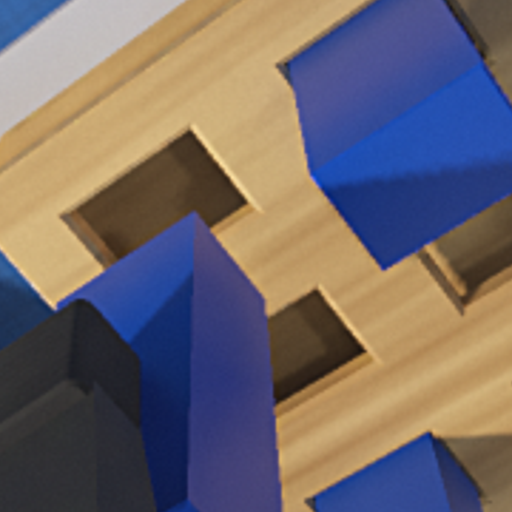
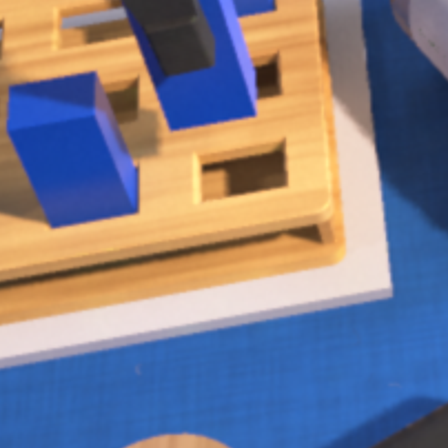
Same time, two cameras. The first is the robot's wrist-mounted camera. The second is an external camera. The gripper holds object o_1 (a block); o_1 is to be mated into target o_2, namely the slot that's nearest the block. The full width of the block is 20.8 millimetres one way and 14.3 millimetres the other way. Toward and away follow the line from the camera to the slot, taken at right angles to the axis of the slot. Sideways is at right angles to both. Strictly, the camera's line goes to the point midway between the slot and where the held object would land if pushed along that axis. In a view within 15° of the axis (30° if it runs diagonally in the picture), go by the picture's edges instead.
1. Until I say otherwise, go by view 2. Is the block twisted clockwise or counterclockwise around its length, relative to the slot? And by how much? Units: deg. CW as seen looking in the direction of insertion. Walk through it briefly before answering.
Across its tip, its midline runs from (170, 110) to (256, 95)
Matched to the slot, that would run from (170, 110) to (256, 95)
So it's rolled about 0°
Answer: 0°
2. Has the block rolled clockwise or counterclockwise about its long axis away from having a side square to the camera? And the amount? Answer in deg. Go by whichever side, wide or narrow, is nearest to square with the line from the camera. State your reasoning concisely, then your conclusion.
Across its tip, its midline runs from (170, 110) to (256, 95)
Square to the camera, that would run from (171, 117) to (254, 88)
So it's rolled about 13° clockwise
Answer: 13° clockwise
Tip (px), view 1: (160, 299)
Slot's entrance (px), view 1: (160, 214)
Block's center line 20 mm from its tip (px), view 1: (153, 389)
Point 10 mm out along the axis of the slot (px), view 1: (158, 246)
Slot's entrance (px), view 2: (240, 168)
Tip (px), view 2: (213, 102)
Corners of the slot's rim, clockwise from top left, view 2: (196, 153), (281, 138), (284, 184), (197, 200)
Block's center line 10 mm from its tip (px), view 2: (203, 75)
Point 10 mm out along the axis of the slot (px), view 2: (231, 143)
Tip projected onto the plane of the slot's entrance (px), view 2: (236, 169)
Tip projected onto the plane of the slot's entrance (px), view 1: (166, 210)
